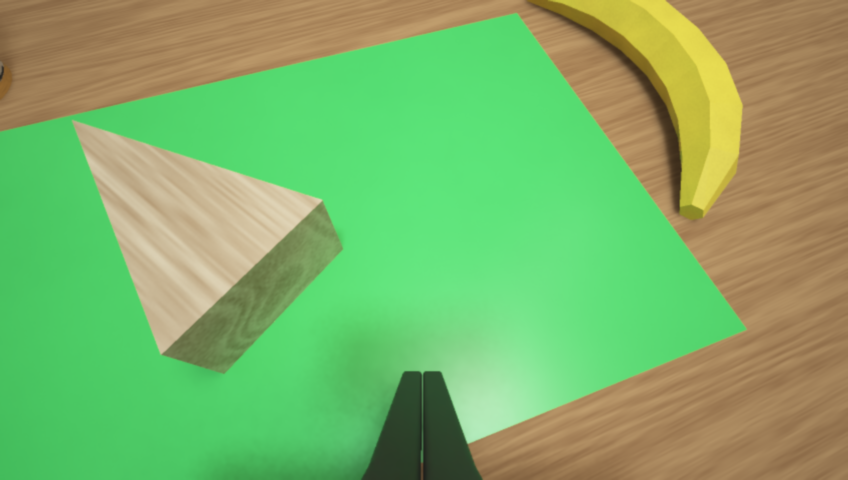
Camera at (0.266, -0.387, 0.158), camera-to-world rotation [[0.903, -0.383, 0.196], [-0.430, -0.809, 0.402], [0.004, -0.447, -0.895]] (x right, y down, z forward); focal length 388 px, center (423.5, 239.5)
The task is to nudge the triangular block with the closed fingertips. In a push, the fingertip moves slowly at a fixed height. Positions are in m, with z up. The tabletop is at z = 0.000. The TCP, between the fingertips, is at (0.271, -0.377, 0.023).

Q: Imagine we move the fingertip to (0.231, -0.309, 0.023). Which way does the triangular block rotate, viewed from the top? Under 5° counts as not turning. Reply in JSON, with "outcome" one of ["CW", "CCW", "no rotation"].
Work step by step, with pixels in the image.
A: The push goes from (422, 393) to (249, 266).
In the image, it goes mostly left.
The center of mass is at (210, 239). Projected to the push's height, it's at (206, 235).
The push's line passes through the center of mass.
Pushing left, through the center of mass, slides it with almost no turn.
Answer: {"outcome": "no rotation"}

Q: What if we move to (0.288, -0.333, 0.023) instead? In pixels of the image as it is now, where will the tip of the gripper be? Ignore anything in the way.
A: (414, 259)

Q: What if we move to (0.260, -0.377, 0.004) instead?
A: (395, 412)
